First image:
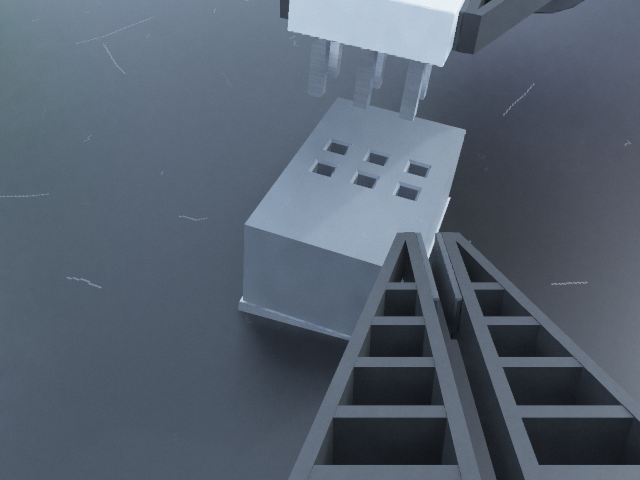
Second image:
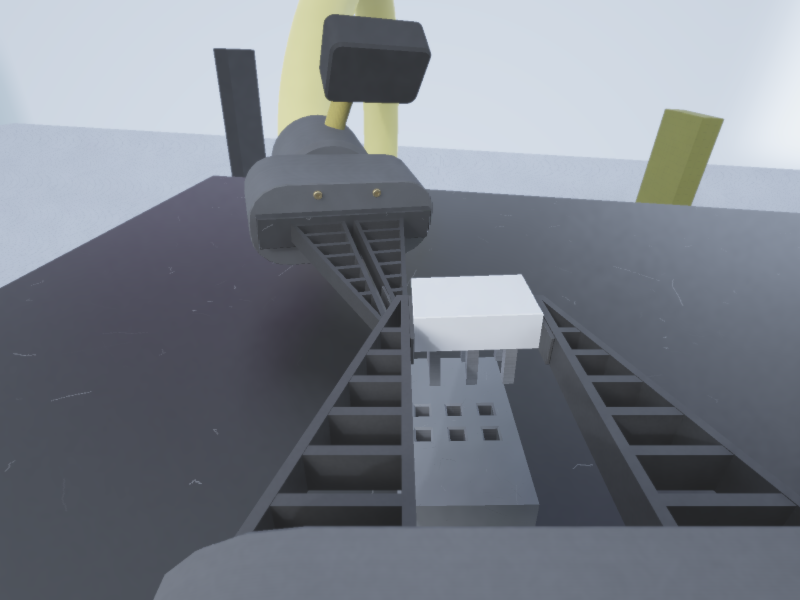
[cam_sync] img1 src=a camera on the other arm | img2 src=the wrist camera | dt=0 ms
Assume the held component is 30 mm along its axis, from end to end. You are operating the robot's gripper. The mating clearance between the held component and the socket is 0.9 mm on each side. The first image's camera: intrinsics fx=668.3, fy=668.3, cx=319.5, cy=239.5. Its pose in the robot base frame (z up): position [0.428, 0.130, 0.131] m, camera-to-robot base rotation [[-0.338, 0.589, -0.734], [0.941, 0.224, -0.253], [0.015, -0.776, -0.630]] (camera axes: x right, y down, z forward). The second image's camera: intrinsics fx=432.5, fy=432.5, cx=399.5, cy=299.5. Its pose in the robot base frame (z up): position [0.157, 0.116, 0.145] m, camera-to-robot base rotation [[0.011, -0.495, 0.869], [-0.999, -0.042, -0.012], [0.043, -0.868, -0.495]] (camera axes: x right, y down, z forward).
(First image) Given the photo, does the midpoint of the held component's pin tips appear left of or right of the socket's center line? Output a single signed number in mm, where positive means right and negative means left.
-4.0
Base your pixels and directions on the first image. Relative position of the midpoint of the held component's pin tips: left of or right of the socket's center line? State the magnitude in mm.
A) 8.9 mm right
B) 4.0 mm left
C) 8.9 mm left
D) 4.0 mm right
B
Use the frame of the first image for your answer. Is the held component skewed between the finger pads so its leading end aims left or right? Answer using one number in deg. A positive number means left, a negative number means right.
+2
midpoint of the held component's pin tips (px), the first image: x=367, y=94
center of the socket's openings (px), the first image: x=371, y=168
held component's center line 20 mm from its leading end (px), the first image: x=379, y=19
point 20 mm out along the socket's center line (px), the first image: x=381, y=104
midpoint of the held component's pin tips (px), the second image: x=468, y=369
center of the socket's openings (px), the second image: x=455, y=421
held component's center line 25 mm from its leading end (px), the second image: x=471, y=307
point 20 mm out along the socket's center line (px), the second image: x=457, y=378
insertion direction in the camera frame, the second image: [0.04, 0.87, 0.49]
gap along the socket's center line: 22.7 mm
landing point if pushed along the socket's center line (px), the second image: x=465, y=418
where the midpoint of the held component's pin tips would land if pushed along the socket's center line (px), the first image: x=356, y=167
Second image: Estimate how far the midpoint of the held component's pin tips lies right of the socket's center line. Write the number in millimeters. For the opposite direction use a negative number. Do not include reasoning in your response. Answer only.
+3.6
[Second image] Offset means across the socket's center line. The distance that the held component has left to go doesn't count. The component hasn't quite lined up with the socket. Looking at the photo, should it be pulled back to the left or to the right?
It should be pulled back to the left.
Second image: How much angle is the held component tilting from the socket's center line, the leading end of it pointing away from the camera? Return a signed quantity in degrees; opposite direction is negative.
0
